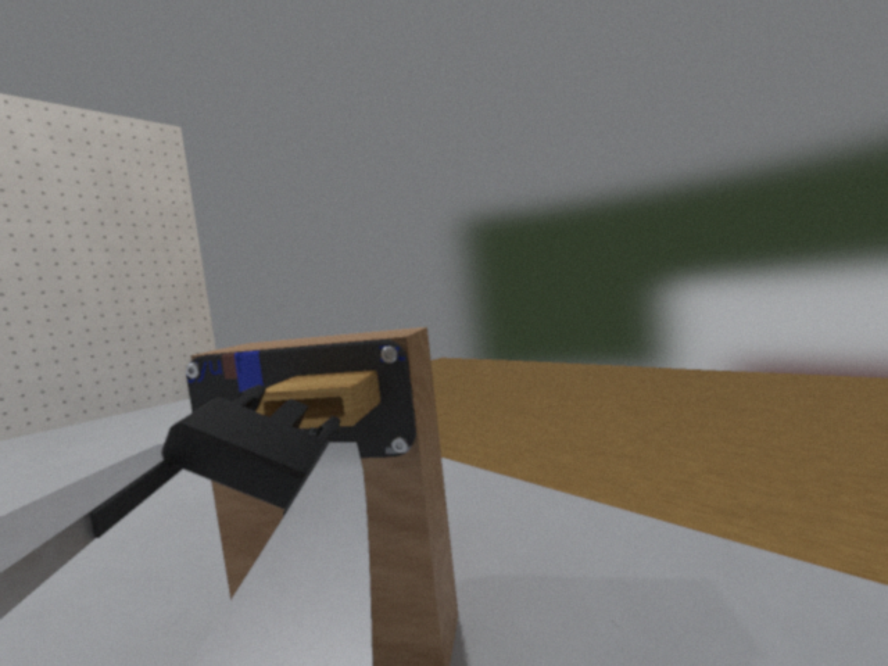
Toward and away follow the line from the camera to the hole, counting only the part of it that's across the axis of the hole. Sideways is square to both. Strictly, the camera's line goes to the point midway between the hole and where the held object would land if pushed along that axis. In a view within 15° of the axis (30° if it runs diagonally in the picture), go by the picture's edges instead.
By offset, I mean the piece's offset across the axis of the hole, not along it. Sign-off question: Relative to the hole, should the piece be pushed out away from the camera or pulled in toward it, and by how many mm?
Out away from the camera, 8.4 mm
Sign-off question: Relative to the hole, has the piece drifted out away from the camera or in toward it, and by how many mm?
In toward the camera, 8.4 mm
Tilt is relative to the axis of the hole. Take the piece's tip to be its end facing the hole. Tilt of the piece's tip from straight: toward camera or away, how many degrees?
Away, 7°
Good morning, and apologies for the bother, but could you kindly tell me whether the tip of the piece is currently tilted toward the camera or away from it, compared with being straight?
Away
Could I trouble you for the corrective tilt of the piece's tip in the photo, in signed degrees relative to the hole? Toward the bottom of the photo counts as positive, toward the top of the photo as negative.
+8°
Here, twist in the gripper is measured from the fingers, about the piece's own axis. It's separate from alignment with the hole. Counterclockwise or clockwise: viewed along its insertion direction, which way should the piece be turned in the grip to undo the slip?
It should be turned counterclockwise in the grip.
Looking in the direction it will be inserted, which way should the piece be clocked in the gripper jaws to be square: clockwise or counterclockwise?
Counterclockwise
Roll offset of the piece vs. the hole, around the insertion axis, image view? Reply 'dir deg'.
cw 31
